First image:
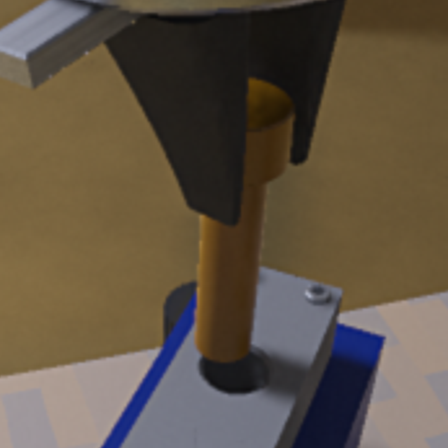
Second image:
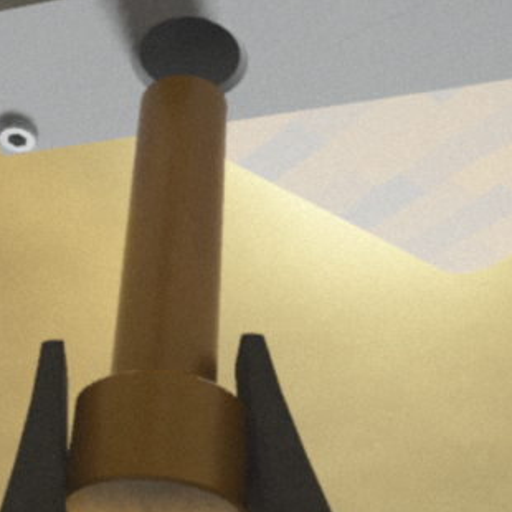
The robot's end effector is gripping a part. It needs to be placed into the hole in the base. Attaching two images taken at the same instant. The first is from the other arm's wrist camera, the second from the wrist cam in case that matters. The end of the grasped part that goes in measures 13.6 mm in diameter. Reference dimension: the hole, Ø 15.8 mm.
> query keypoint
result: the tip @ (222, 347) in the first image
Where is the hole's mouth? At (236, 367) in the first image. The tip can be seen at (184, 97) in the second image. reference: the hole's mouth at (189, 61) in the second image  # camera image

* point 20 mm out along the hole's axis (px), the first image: (242, 304)
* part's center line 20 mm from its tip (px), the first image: (228, 283)
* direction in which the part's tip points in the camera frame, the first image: [0.06, 0.76, 0.65]
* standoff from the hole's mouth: 3.2 mm
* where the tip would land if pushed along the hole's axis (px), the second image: (185, 82)
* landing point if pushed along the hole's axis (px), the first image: (221, 357)
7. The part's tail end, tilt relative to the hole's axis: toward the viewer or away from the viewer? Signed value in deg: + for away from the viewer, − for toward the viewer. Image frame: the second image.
0
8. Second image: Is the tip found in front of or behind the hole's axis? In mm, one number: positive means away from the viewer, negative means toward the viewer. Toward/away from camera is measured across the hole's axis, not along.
4.7
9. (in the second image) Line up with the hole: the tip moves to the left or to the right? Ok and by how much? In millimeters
0.3 mm right
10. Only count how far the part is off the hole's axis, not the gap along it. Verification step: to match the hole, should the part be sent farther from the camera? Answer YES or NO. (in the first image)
NO
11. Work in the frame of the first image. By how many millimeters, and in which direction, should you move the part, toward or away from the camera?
2.9 mm toward the camera
